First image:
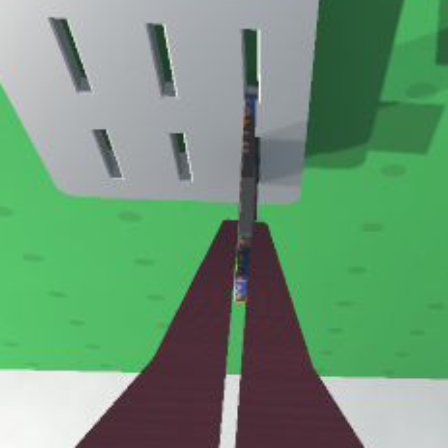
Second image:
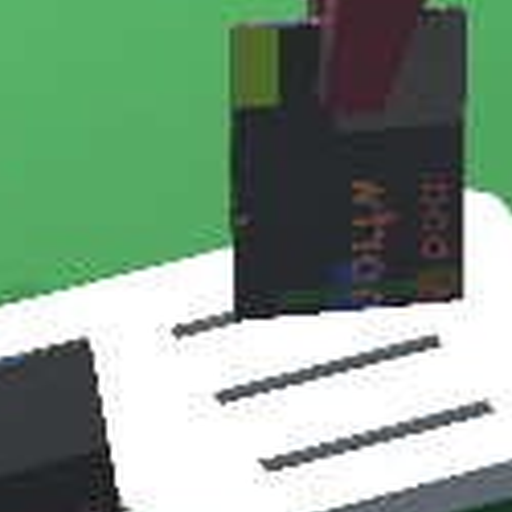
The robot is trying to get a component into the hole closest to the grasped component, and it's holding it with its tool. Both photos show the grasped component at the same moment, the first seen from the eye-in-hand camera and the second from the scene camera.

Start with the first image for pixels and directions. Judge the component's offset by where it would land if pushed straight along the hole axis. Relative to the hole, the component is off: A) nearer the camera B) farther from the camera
B
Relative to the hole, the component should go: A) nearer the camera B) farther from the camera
A
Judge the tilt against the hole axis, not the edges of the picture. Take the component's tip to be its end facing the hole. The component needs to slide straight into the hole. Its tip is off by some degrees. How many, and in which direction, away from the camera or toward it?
8.6 degrees, away from the camera.
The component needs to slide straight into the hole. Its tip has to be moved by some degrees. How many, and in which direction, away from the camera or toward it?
8.6 degrees, toward the camera.
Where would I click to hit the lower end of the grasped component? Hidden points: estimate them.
(248, 133)
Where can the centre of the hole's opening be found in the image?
(251, 68)
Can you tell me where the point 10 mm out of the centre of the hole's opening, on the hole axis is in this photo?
(248, 108)
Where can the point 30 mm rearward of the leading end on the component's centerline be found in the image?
(242, 261)
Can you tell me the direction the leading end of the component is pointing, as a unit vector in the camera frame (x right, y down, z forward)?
[-0.04, -0.82, 0.57]
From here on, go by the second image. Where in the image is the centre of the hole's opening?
(379, 435)
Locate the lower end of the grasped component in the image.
(347, 308)
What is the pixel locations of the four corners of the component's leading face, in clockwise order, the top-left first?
(230, 314), (459, 293), (463, 301), (235, 323)
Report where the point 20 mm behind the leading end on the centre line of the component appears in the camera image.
(348, 128)
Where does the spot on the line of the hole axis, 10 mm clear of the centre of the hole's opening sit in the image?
(365, 349)
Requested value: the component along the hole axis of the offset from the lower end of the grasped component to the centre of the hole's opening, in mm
15.1 mm
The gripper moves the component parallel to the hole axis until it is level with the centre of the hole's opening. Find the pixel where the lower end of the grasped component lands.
(369, 438)
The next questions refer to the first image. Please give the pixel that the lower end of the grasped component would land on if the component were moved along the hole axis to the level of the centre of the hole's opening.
(251, 72)
